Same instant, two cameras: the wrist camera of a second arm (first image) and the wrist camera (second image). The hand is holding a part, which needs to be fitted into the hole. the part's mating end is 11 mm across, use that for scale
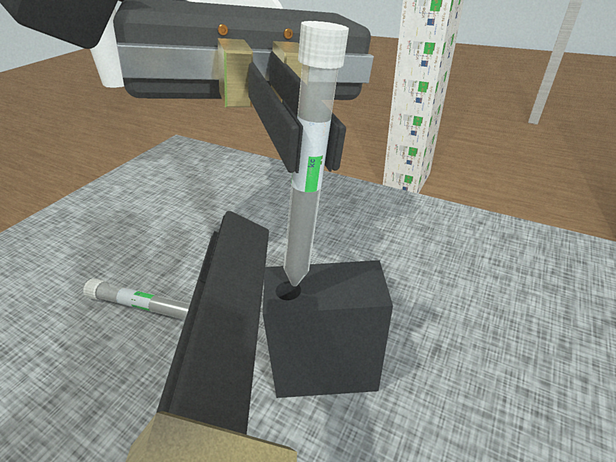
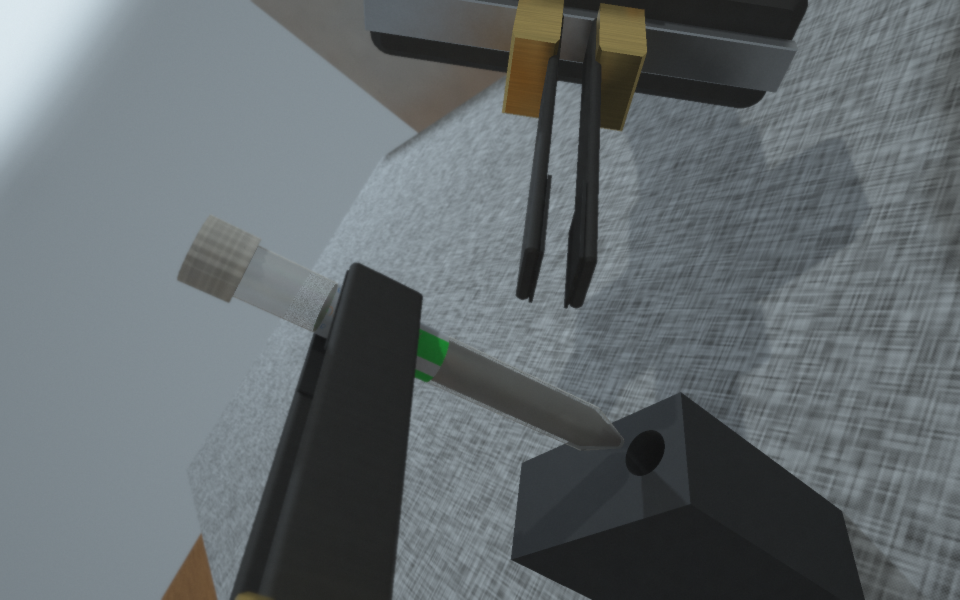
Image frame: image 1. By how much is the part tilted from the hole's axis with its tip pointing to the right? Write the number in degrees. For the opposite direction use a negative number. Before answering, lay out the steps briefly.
Tip at x=294, y=284
50 mm back along its center line: x=306, y=186
If it were straight, that would be at x=287, y=189
The difference has a component of 19.1 px to the right
At about 2.74 px/mm, that's 19.1 / 2.74 = 7.0 mm
Its tail end leans asin(7.0 / 50) = 8° that way, so its tip points to the left
=> -8
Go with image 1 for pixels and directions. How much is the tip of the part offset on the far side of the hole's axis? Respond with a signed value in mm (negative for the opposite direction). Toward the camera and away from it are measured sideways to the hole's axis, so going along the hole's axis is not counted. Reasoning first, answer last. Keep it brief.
Image 1: tip at x=294, y=284, hole at x=288, y=290
Image 2: tip at x=620, y=443, hole at x=644, y=452
Let g be the gap along the axis, d the offset away from image 1's camera, and s the offset to the right in image 1
s ≈ 3.0 mm
In image 1 it looks 2.5 mm out along the axis: 0.67 g + 0.74 d - 0.01 s = 2.5
In image 2 it looks 5.8 mm out along the axis: 0.74 g - 0.49 d + 0.46 s = 5.8
Solving: g = 5.1 mm, d = -1.2 mm
=> -1.2
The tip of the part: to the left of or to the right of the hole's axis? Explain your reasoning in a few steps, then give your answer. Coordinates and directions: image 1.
Tip at x=294, y=284, hole at x=288, y=290
Gap along the axis ≈ 5.1 mm
Pushed straight in, it lands at x=295, y=292
Its miss has a component of 6.5 px to the right
Scale that way ≈ 2.2 px/mm
Offset = 6.5 / 2.2 = 3.0 mm
=> Right
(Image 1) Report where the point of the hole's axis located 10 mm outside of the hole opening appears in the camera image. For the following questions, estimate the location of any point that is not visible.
x=286, y=275
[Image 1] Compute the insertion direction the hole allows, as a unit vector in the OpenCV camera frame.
[0.03, 0.77, 0.63]
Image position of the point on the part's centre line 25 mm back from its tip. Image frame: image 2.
x=535, y=403
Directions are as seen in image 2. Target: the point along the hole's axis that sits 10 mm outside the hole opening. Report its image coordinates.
x=616, y=434
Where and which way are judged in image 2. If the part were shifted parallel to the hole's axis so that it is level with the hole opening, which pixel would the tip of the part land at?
x=634, y=452
